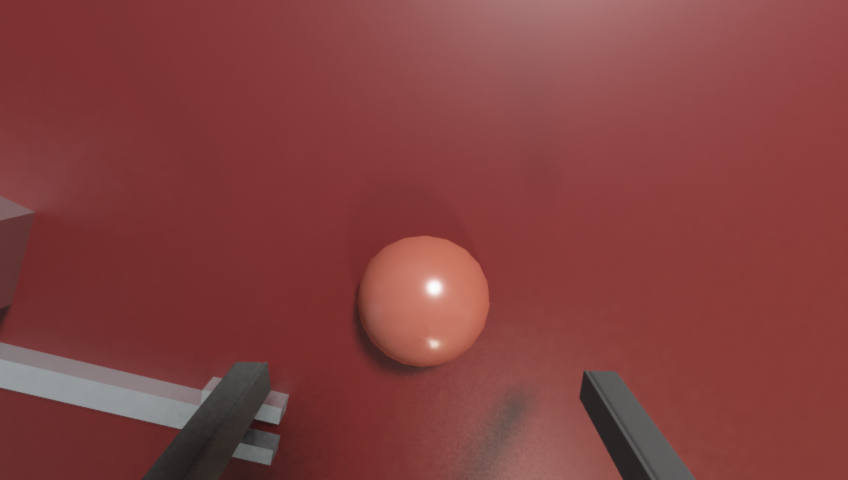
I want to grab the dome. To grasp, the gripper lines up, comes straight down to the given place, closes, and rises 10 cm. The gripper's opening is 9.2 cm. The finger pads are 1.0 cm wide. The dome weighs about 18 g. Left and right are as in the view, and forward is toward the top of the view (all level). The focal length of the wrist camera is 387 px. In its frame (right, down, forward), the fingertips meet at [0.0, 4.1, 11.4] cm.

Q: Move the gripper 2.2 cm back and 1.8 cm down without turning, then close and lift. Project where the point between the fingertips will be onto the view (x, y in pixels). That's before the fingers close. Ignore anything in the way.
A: [425, 397]

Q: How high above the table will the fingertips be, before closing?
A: 1.6 cm

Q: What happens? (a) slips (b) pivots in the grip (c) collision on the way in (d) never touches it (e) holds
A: d
